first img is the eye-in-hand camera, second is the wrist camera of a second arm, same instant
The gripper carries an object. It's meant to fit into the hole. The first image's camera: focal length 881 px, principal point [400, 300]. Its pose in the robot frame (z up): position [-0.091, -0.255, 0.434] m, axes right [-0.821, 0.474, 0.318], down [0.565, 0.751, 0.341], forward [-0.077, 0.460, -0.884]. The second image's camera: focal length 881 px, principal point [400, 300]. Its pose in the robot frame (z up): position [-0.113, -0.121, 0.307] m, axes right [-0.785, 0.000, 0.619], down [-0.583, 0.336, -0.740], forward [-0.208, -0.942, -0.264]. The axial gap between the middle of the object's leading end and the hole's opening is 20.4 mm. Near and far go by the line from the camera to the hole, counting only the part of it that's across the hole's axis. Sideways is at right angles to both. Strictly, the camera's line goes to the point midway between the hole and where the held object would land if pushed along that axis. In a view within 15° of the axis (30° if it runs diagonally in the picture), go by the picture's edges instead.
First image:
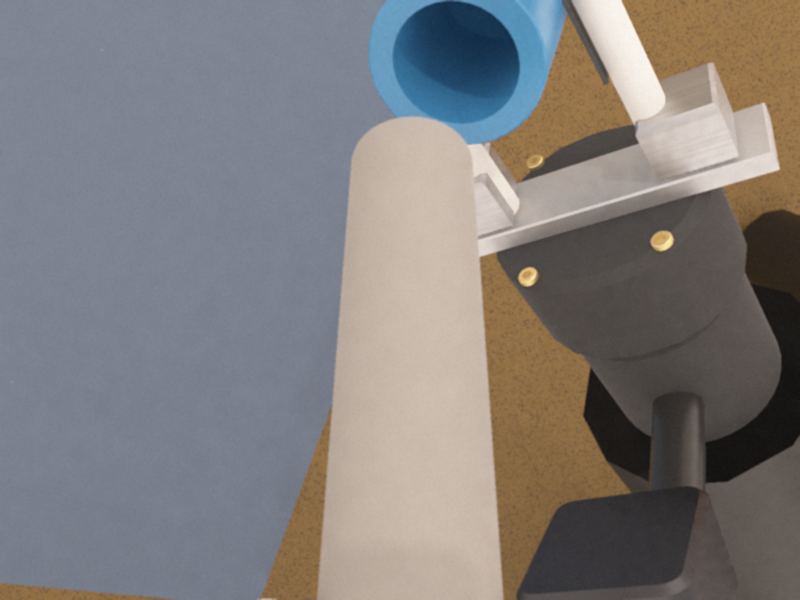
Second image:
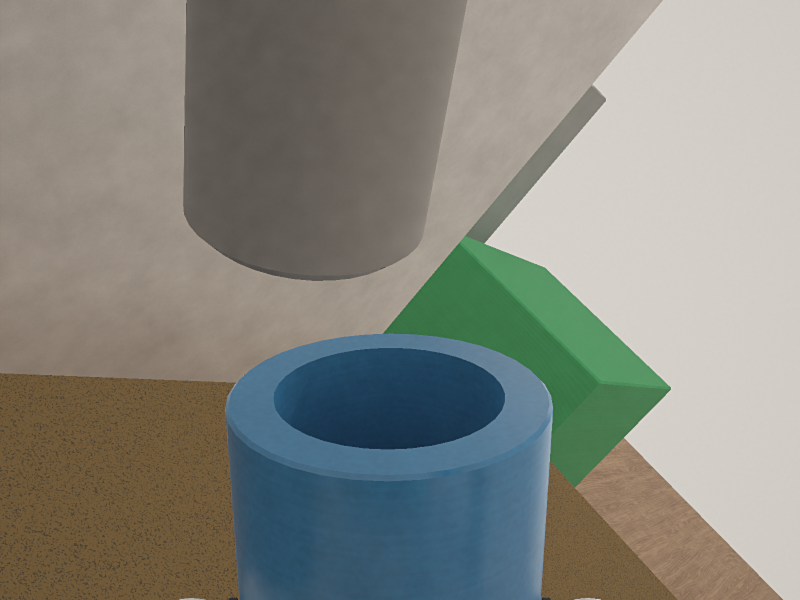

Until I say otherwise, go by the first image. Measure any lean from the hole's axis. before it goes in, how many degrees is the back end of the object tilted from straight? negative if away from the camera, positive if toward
-1.7°

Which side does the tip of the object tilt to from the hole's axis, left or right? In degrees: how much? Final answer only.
left, 16.0°

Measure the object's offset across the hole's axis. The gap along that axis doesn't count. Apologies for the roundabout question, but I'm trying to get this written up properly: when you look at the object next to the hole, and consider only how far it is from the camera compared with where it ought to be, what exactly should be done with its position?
Move it closer to the camera

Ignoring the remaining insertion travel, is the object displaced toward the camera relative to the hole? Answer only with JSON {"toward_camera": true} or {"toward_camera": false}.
{"toward_camera": false}
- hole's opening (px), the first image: [455, 64]
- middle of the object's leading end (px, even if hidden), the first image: [412, 162]
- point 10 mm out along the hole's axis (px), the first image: [443, 88]
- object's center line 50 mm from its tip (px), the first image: [411, 383]
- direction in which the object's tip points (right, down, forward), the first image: [0.01, -0.74, 0.68]
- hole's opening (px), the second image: [389, 392]
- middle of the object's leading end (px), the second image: [304, 224]
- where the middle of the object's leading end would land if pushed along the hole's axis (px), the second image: [312, 423]
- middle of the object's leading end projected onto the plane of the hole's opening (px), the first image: [437, 110]
